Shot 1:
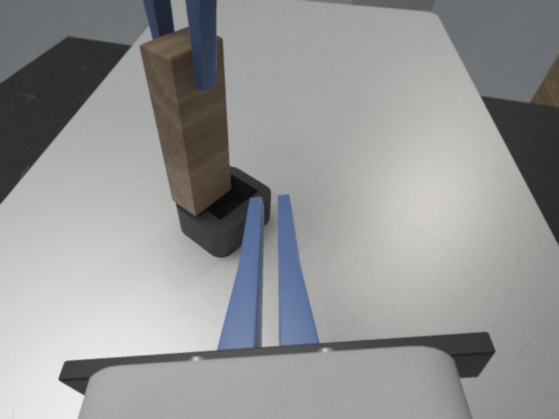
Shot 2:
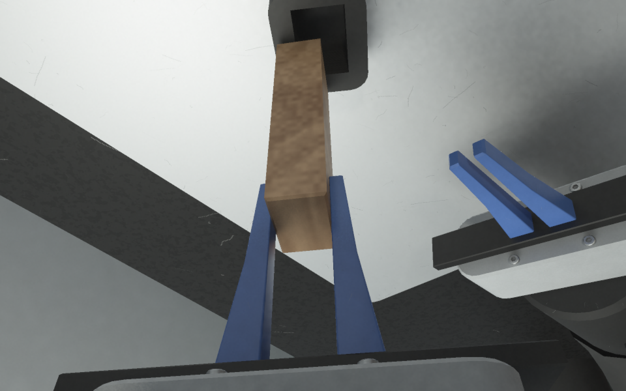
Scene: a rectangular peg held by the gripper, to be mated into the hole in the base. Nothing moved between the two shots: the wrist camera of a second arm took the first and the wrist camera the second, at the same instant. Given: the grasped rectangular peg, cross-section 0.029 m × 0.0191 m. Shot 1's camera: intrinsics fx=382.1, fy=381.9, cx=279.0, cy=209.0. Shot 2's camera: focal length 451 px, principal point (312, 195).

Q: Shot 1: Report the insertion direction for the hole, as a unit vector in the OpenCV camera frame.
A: [-0.05, 0.69, 0.73]

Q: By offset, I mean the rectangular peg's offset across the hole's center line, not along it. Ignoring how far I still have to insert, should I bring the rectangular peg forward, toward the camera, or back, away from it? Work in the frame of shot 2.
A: I should bring it forward.

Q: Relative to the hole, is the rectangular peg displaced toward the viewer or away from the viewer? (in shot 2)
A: Away from the viewer

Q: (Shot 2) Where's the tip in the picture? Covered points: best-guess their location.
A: (303, 69)

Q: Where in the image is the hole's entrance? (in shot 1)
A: (226, 196)

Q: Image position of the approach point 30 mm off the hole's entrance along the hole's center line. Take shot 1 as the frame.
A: (224, 156)

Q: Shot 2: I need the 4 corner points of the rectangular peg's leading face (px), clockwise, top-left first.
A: (279, 44), (318, 39), (326, 91), (290, 96)

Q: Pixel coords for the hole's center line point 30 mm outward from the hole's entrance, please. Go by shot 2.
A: (322, 81)

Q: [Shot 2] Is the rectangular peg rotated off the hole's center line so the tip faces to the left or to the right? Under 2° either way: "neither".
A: neither

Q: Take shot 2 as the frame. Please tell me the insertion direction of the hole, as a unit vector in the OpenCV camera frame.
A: [-0.01, -0.74, 0.67]

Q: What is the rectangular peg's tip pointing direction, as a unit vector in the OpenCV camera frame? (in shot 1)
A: [-0.05, 0.69, 0.73]

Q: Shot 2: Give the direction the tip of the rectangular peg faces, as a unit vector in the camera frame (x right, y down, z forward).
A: [-0.01, -0.74, 0.67]

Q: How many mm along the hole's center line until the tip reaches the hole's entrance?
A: 2.2 mm

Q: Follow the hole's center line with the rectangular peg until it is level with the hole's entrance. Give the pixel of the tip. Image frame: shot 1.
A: (202, 198)

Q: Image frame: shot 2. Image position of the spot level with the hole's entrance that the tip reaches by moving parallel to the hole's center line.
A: (303, 66)

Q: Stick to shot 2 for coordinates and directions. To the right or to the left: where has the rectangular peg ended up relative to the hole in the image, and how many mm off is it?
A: To the left, 8.1 mm

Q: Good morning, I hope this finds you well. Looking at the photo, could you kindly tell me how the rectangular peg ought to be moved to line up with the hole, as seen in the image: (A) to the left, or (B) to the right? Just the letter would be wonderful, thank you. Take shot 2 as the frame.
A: B

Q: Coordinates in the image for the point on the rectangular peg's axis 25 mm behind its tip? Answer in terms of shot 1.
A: (198, 162)

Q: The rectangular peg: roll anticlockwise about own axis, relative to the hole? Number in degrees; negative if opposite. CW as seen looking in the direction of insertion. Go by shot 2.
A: 2

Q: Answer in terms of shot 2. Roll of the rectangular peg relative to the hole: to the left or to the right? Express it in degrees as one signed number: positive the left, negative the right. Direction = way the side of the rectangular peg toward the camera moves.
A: 2

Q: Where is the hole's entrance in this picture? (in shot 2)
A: (321, 43)

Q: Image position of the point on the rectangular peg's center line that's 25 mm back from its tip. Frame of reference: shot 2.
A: (303, 102)

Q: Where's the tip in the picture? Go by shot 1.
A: (202, 195)

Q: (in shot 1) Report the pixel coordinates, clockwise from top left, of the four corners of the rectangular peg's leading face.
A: (174, 201), (208, 177), (229, 190), (195, 215)
